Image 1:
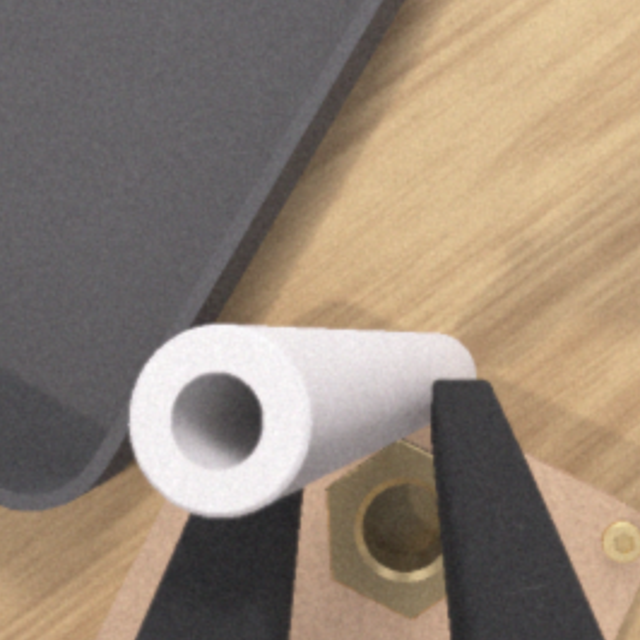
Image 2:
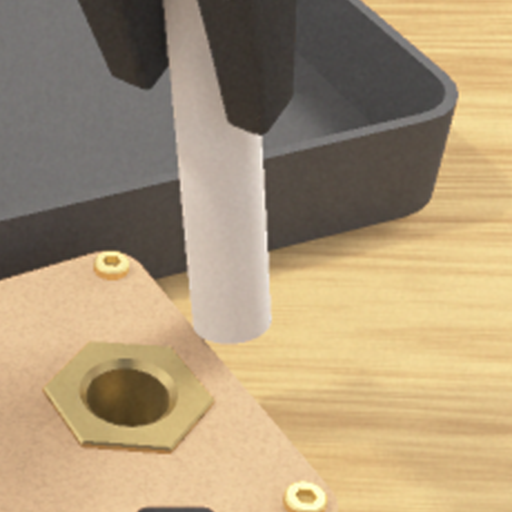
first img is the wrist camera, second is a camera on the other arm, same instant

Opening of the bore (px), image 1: (405, 529)
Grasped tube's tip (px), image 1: (434, 375)
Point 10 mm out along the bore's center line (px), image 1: (408, 541)
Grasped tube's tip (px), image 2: (231, 321)
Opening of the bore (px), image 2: (128, 391)
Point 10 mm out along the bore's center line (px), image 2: (132, 347)
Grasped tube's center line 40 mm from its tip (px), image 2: (216, 114)
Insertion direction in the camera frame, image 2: [0.04, 0.74, 0.67]
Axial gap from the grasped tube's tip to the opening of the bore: 0.0015 m
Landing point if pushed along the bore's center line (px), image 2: (230, 328)
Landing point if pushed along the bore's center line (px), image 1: (433, 374)

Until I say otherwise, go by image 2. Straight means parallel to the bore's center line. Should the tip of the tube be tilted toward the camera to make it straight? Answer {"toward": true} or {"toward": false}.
{"toward": false}

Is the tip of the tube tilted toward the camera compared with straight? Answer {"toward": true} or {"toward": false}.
{"toward": true}

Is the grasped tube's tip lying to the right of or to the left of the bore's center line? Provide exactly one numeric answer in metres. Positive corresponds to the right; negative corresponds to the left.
+0.0156

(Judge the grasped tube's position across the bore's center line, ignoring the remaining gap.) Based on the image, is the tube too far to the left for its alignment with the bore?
No

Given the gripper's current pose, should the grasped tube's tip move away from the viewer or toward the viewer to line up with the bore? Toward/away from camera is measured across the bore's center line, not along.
Toward

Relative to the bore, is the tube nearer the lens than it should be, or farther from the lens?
Farther
